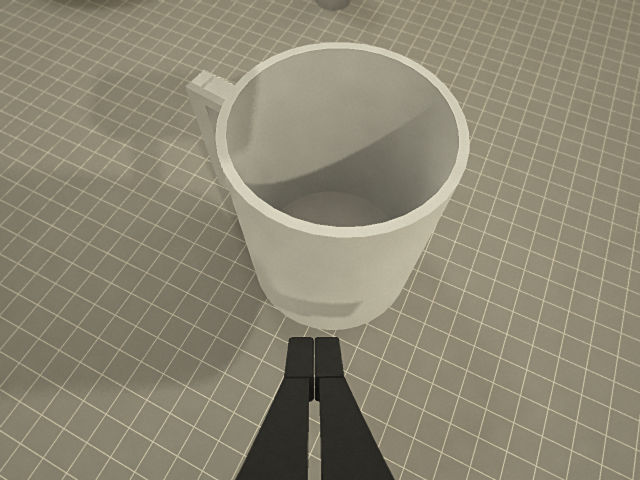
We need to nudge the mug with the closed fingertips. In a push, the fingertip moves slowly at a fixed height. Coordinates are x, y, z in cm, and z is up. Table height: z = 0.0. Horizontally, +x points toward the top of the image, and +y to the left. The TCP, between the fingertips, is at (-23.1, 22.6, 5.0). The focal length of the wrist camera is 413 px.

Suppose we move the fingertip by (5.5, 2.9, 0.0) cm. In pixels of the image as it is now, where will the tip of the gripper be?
(248, 222)

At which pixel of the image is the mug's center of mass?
(324, 208)

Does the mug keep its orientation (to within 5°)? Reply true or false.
false
